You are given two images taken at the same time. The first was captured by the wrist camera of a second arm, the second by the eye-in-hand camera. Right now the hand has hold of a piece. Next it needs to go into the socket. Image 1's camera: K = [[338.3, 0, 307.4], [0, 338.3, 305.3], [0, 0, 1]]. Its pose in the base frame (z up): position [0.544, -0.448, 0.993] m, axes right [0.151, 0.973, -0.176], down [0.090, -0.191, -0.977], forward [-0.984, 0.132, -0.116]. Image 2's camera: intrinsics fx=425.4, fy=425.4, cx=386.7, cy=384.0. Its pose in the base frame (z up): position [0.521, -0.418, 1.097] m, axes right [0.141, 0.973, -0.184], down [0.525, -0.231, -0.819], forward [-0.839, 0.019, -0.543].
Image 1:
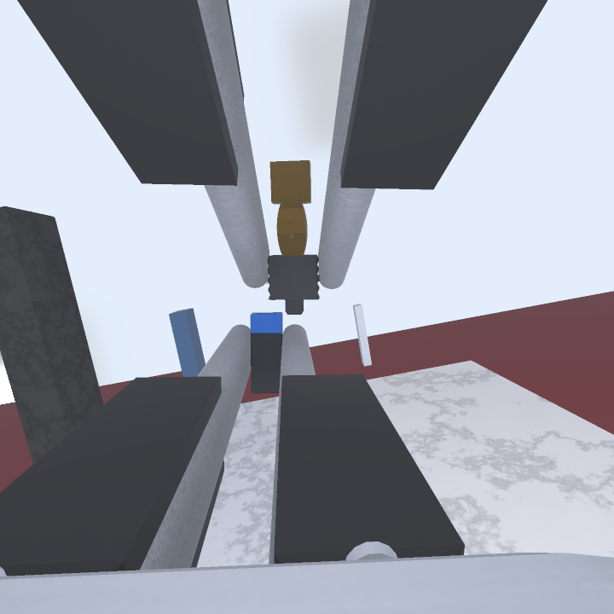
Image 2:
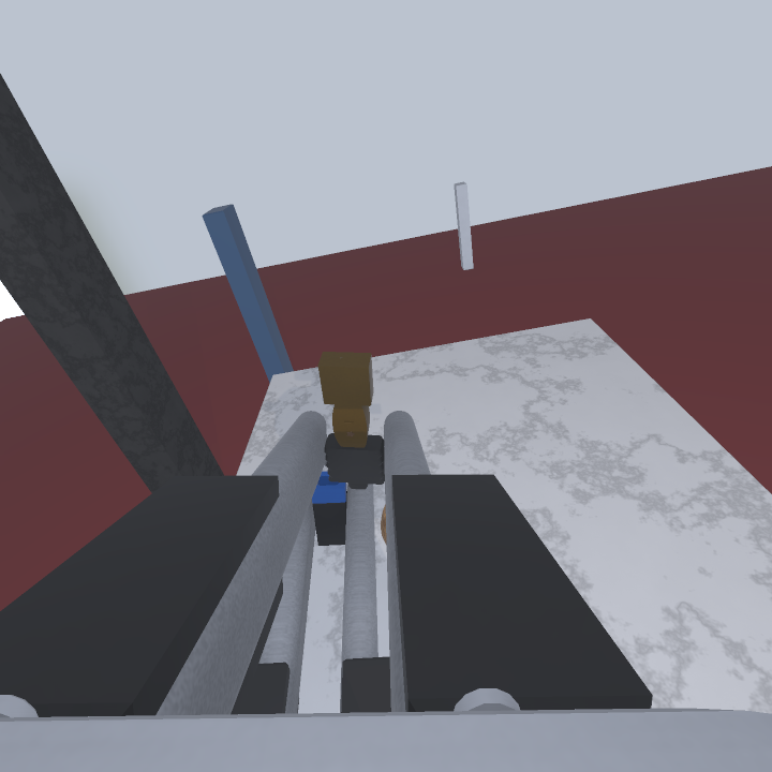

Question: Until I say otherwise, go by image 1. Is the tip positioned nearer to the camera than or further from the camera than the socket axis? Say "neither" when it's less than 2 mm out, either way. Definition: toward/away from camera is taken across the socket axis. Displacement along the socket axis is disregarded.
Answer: nearer
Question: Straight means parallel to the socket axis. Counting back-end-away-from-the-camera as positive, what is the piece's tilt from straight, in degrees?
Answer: -7 degrees
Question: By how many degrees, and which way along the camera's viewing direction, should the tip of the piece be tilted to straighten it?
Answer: 7° toward the camera
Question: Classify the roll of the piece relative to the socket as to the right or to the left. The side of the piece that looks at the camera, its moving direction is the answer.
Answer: left
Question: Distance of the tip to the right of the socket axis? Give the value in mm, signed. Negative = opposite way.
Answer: 12.3
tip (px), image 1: (294, 313)
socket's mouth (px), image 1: (266, 313)
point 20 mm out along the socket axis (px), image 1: (266, 268)
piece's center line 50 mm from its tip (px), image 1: (291, 194)
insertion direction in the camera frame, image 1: [0.00, 1.00, 0.09]
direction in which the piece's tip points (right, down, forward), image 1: [0.02, 0.98, 0.21]
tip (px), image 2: (358, 485)
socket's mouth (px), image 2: (328, 479)
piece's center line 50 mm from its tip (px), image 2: (348, 389)
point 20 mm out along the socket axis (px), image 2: (324, 441)
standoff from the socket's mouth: 0.4 mm
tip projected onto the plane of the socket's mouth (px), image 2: (358, 486)
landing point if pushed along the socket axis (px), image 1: (294, 314)
